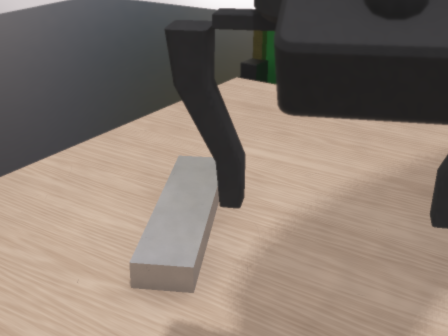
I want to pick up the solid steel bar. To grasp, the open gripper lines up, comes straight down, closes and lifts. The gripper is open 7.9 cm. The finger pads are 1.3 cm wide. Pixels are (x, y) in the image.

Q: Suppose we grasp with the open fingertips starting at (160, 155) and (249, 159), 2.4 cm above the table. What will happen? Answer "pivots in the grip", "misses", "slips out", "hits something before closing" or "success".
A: misses
